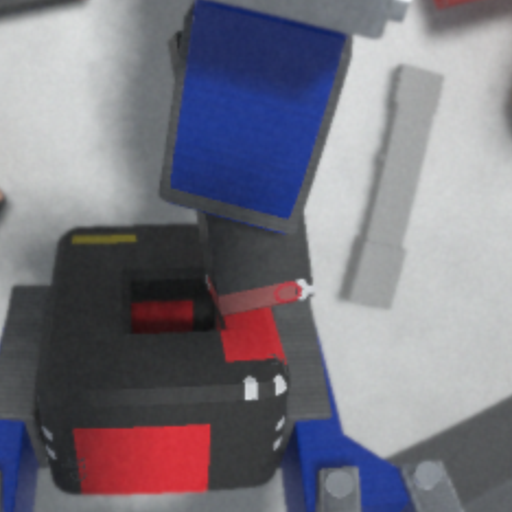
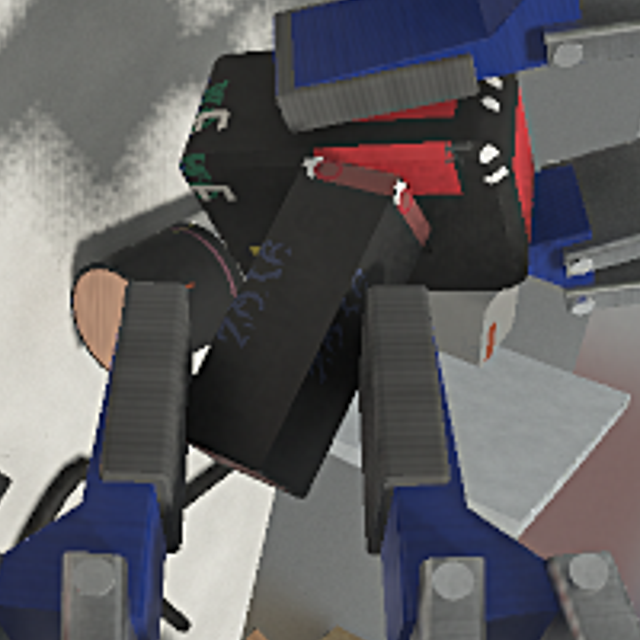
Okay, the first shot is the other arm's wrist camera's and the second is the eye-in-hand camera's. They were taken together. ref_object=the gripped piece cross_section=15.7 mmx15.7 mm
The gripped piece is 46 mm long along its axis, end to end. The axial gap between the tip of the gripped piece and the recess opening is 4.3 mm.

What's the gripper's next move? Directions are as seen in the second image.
Tilt the gripped piece's tail end 14° right and 14° towards the camera, pivoting on its tip. Turn it 3° clockwise, as seen from its tail end. Shift the gripped piece 15.1 mm away from the camera. Then slide it straight in.
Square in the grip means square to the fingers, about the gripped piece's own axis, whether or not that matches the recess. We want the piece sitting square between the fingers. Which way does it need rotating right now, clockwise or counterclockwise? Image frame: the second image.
It needs rotating clockwise, by 26°.
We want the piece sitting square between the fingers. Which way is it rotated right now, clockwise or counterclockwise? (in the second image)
Right now it's rotated counterclockwise, by 26°.
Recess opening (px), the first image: [175, 298]
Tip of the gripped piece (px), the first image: [258, 293]
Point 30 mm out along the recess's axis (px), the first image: [175, 146]
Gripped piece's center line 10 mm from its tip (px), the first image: [250, 238]
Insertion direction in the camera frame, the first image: [0.01, 0.92, 0.40]
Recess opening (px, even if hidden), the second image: [363, 221]
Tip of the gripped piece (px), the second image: [371, 190]
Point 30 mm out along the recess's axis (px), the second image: [331, 384]
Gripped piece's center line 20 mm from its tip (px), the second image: [315, 307]
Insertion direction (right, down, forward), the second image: [0.20, -0.74, 0.65]
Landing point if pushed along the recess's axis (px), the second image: [375, 167]
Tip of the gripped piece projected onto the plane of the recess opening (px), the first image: [257, 313]
